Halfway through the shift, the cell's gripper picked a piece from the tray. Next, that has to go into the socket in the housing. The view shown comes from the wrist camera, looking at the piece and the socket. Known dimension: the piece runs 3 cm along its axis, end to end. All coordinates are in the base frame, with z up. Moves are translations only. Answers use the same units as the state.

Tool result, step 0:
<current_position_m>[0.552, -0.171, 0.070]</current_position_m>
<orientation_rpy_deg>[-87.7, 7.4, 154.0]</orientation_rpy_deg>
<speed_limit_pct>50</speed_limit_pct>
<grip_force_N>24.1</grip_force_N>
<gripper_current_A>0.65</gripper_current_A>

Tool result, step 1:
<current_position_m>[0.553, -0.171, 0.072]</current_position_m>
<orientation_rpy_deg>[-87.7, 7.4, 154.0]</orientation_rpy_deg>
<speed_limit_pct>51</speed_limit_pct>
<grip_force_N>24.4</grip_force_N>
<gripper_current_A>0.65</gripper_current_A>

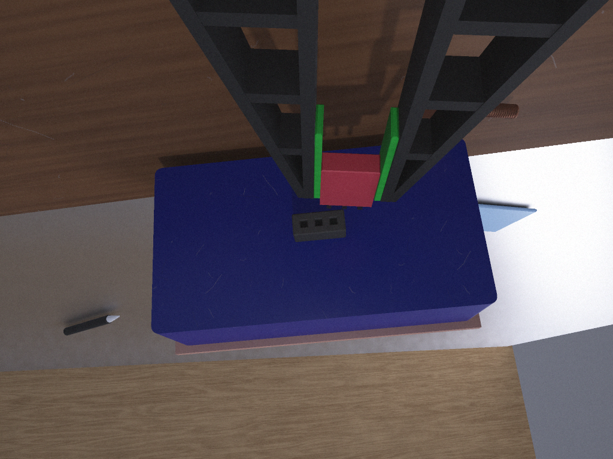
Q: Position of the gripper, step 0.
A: [0.552, -0.171, 0.070]
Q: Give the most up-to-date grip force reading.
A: 24.4 N
